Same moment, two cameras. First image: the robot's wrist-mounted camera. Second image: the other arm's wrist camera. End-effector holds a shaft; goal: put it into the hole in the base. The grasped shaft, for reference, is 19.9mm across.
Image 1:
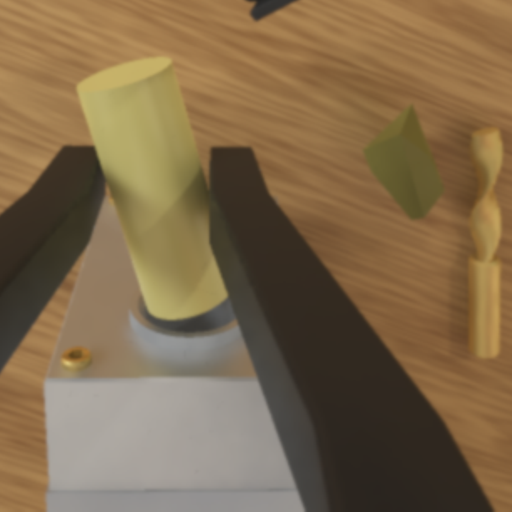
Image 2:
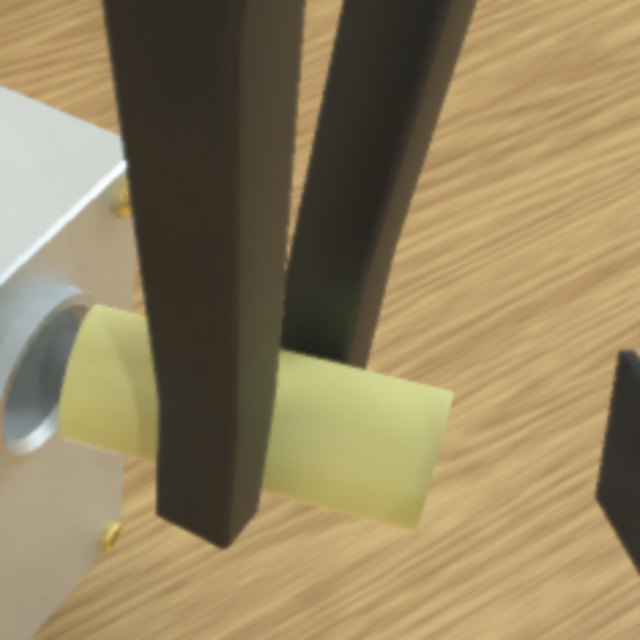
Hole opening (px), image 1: (191, 301)
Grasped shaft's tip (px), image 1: (190, 291)
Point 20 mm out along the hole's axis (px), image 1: (191, 220)
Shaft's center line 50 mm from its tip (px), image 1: (125, 77)
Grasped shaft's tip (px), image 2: (81, 372)
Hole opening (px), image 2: (50, 380)
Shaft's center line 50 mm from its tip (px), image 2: (428, 460)
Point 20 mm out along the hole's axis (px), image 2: (167, 437)
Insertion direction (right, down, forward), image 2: [-0.83, -0.43, 0.35]
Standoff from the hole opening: 5.3 mm
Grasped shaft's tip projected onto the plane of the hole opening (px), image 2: (50, 357)
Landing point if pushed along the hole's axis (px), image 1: (190, 313)
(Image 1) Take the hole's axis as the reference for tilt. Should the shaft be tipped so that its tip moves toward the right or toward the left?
Its tip should move toward the left.
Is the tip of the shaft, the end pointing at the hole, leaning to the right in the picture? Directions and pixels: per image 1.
Yes
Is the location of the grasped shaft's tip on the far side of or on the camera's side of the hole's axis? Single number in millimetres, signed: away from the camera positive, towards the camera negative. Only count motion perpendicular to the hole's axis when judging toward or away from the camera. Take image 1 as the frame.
-4.6
